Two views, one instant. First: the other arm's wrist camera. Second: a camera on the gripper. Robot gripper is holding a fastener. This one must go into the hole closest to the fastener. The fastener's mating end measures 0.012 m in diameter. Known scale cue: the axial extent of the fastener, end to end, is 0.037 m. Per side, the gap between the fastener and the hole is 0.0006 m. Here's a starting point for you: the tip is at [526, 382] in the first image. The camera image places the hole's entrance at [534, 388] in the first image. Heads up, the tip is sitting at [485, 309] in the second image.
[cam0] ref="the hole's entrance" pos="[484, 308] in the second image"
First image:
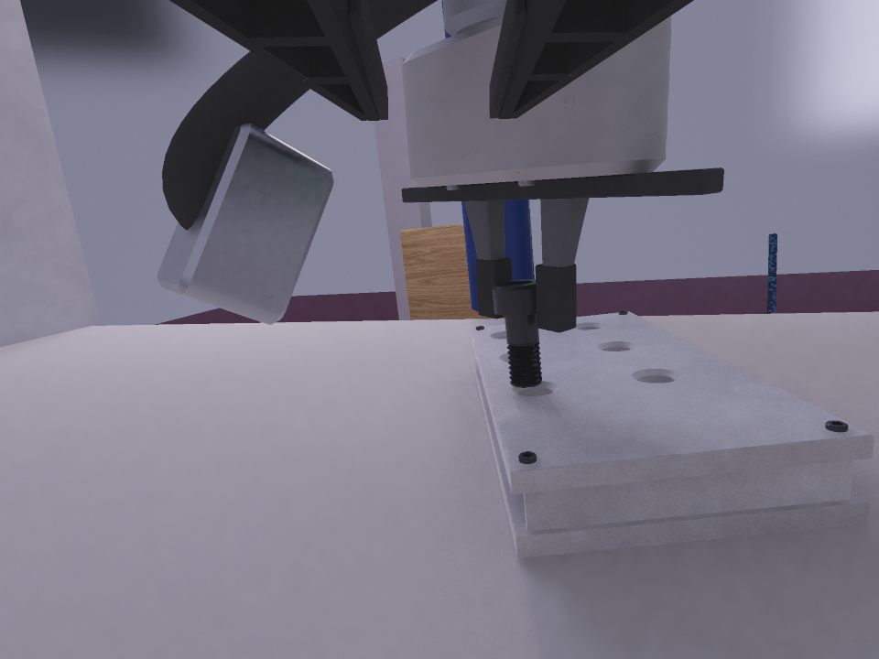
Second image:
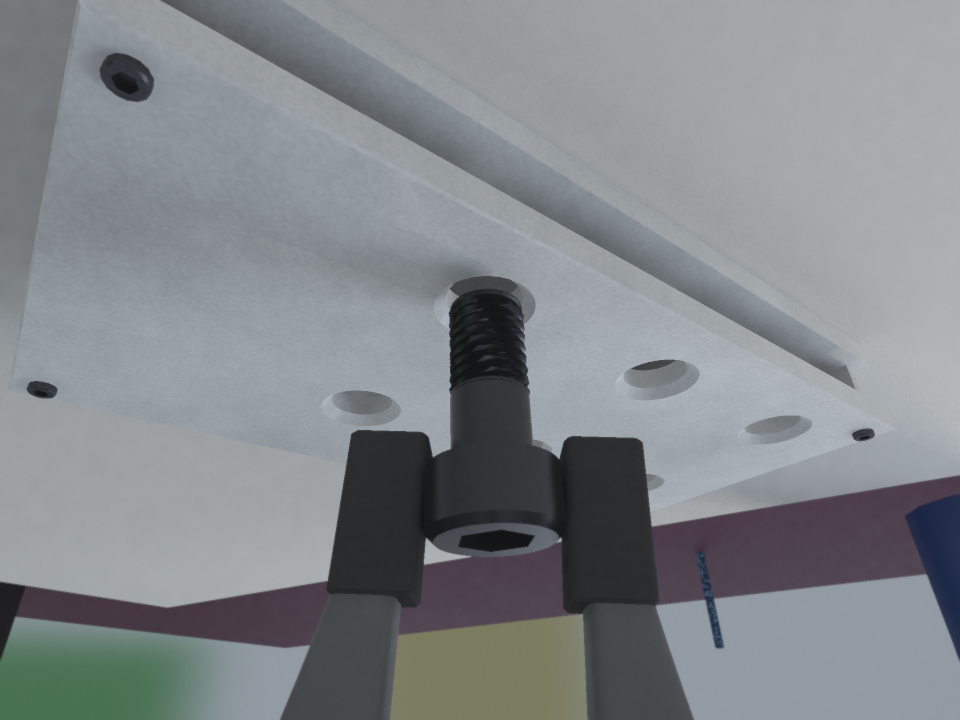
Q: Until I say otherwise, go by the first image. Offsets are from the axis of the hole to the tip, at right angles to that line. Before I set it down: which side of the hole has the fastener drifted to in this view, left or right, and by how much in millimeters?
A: Left, 3.0 millimeters
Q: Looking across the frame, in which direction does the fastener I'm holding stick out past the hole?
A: To the left.
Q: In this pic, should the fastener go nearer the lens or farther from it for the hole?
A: Farther
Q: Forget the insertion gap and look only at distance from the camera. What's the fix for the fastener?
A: Move it away from the camera.
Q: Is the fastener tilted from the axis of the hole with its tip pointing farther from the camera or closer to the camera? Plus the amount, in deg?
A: 0 deg
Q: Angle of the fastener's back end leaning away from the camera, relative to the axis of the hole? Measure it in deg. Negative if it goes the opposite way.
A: 0
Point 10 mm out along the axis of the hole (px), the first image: [533, 362]
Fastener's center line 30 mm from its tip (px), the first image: [519, 302]
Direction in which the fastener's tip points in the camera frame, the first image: [0.11, 0.97, 0.21]
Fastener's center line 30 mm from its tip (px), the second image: [493, 489]
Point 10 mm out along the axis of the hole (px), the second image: [486, 359]
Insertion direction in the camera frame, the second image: [-0.03, -0.86, 0.51]
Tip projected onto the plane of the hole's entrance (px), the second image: [485, 293]
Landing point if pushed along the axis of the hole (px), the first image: [526, 391]
